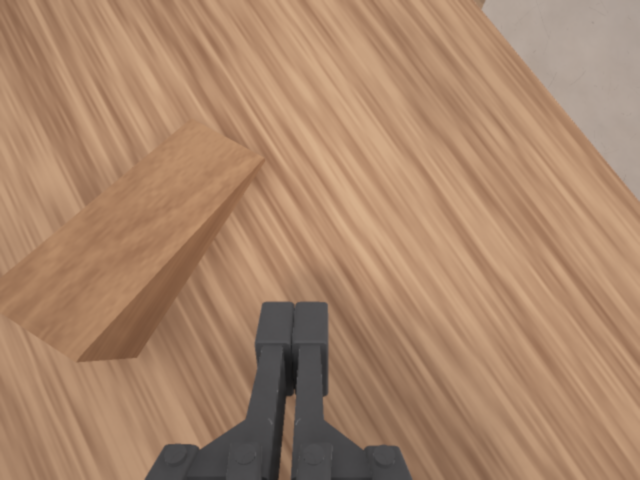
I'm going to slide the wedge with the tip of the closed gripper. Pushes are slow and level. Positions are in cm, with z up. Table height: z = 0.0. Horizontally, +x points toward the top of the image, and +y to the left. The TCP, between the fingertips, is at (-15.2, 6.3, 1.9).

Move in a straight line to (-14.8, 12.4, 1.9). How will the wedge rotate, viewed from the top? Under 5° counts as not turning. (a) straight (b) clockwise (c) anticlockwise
b
